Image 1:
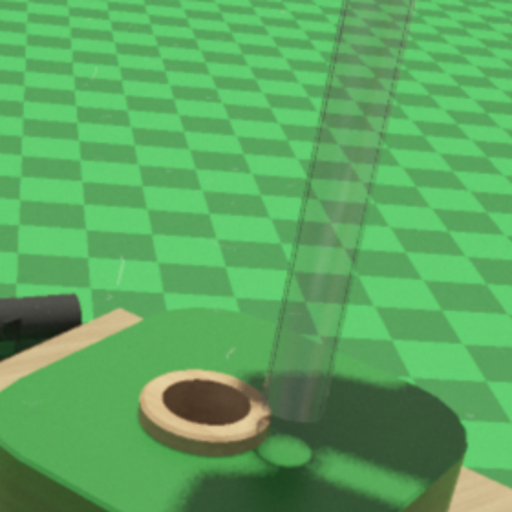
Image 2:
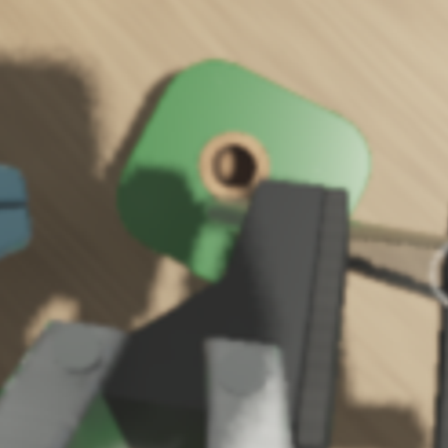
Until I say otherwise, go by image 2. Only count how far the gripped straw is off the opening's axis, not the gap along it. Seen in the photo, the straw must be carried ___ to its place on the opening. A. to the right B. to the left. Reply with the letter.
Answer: A
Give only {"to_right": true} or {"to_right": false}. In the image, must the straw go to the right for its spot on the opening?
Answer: {"to_right": true}
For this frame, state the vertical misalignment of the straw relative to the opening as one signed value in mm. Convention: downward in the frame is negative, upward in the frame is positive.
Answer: -8.6 mm
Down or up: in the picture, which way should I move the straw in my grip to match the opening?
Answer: up
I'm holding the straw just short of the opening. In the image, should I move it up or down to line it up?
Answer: up
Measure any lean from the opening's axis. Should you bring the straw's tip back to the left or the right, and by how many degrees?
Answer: The right, 13°
